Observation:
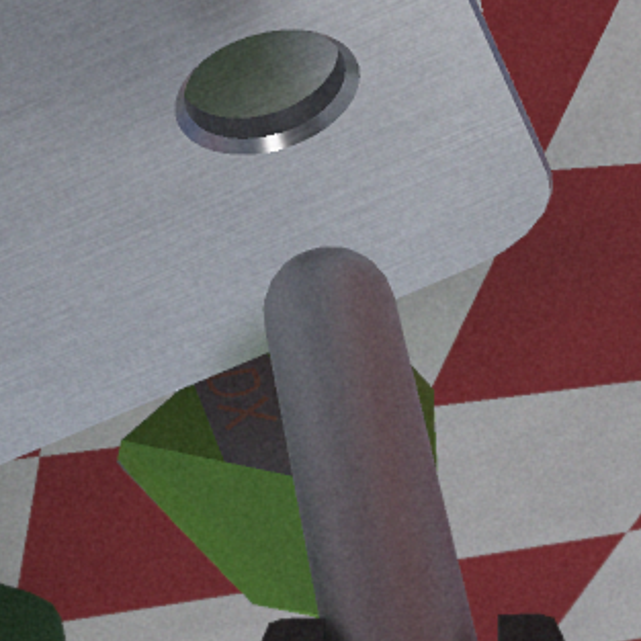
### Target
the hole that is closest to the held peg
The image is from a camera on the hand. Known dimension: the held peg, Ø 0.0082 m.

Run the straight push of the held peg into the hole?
Not yet. Tilt the held peg's back end 4° right and 2° away from the camera, pivoting on its tip. Shift the held peg 3.9 mm towards the camera. Then push it straight in.
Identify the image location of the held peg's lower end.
(318, 259)
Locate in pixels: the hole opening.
(268, 94)
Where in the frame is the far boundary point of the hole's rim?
(283, 141)
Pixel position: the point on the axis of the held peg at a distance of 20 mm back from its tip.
(379, 544)
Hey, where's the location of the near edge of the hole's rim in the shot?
(252, 43)
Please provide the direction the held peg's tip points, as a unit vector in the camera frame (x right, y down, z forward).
[-0.20, -0.80, 0.56]
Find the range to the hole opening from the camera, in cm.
11.4 cm
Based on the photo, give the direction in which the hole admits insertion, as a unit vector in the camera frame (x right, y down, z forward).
[-0.27, -0.80, 0.53]
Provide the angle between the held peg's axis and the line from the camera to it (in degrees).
55°
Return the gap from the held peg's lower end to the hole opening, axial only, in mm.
10.7 mm
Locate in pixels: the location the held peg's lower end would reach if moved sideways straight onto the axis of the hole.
(309, 227)
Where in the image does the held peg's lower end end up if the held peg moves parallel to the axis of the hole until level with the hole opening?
(277, 129)
